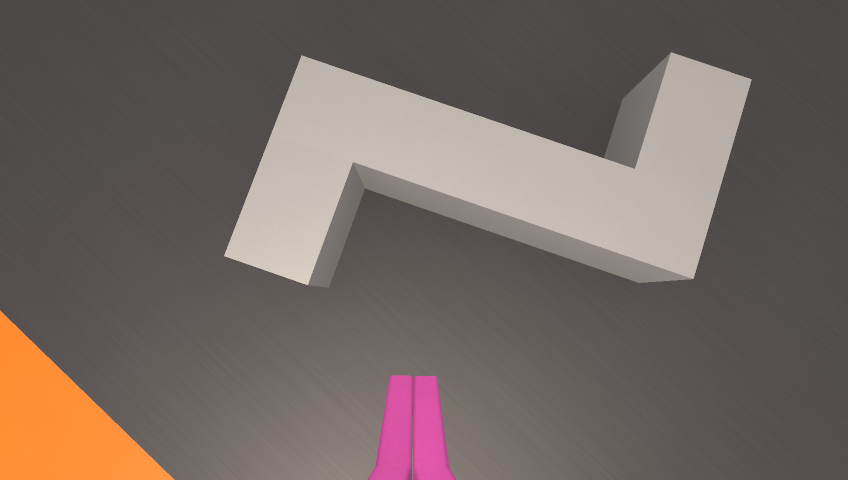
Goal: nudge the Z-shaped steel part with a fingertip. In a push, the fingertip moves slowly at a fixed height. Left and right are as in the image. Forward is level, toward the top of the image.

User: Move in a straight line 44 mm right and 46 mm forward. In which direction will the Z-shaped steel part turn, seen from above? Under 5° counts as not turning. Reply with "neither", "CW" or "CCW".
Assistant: CCW
